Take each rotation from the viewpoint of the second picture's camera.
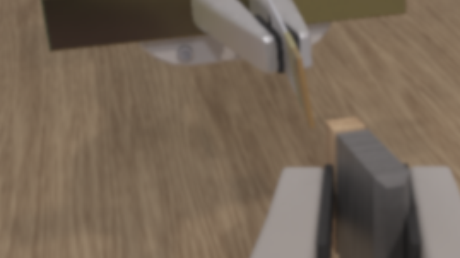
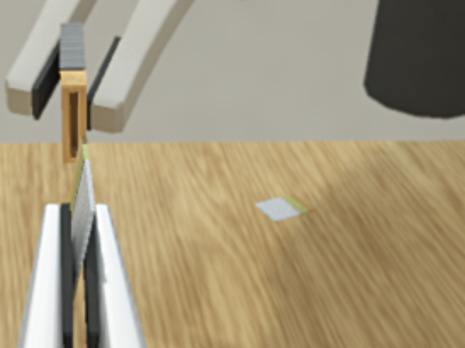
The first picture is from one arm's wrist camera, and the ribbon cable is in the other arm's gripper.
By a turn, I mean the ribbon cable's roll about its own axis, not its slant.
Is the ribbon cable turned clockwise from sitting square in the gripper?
Yes
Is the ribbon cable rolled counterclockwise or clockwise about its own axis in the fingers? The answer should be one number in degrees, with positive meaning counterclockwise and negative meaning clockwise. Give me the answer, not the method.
-10
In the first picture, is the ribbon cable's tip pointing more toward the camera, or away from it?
Toward
